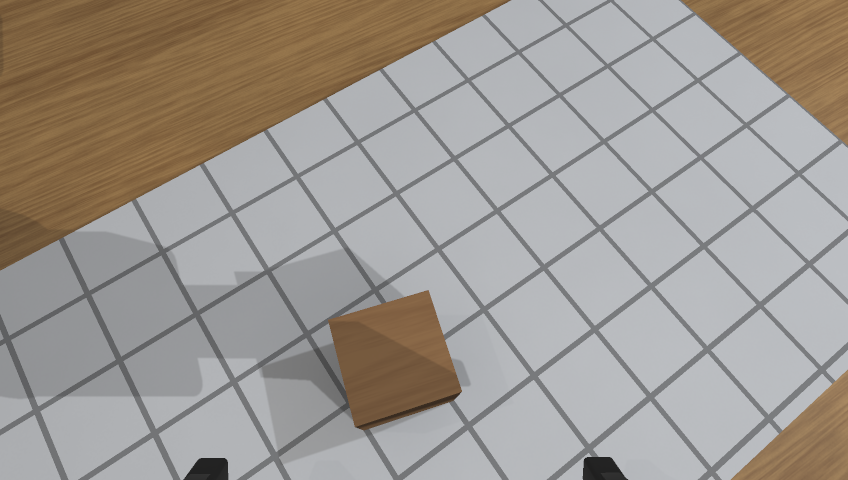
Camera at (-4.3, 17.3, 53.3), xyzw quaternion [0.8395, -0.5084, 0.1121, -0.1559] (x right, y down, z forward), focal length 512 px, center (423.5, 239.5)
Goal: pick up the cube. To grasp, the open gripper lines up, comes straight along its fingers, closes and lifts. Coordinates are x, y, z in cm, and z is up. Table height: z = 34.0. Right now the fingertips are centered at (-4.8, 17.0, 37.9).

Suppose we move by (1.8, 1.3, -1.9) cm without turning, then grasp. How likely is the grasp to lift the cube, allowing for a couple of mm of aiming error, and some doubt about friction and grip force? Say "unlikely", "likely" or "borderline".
likely

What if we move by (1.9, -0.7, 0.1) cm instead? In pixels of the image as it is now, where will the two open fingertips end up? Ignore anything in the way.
(288, 417) and (631, 417)
